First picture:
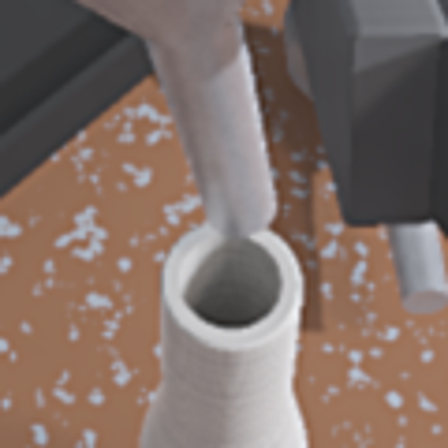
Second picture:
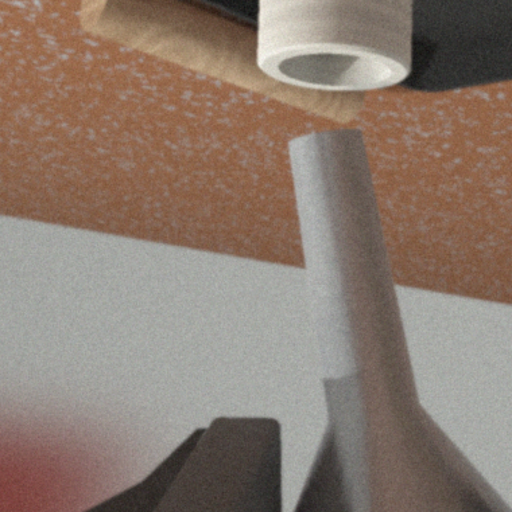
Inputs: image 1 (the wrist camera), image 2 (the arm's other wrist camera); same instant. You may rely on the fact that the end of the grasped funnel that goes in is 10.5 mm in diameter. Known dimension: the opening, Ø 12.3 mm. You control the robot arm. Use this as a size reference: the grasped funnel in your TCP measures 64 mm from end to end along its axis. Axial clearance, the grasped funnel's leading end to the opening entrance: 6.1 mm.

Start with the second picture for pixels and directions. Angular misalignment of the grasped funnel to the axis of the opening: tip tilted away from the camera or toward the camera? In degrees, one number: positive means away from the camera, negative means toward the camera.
-5

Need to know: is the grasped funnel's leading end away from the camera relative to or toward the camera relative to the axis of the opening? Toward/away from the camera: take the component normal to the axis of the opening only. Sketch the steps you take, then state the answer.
The second picture: tip at x=325, y=137, opening at x=334, y=70
The first picture: tip at x=240, y=208, opening at x=230, y=280
Let g be the gap along the axis, d the offset away from the second picture's camera, and s the offset to the right in the second picture
s ≈ -0.8 mm
In the second picture it looks 7.5 mm out along the axis: 0.96 g + 0.28 d = 7.5
In the first picture it looks 8.0 mm out along the axis: 0.51 g + 0.86 d - 0.01 s = 8.0
Solving: g = 6.2 mm, d = 5.6 mm
Answer: Away

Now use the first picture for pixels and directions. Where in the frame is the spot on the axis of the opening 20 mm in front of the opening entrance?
x=235, y=180

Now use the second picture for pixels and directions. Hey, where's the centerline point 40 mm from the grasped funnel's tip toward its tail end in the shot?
x=387, y=484

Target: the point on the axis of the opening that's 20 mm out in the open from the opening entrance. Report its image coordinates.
x=329, y=251

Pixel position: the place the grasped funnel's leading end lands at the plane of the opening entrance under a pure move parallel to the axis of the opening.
x=326, y=84

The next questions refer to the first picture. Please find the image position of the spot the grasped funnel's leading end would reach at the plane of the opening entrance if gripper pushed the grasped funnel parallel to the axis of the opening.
x=239, y=237

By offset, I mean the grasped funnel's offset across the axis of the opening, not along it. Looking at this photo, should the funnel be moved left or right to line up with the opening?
It should be moved left.

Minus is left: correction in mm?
-0.7 mm
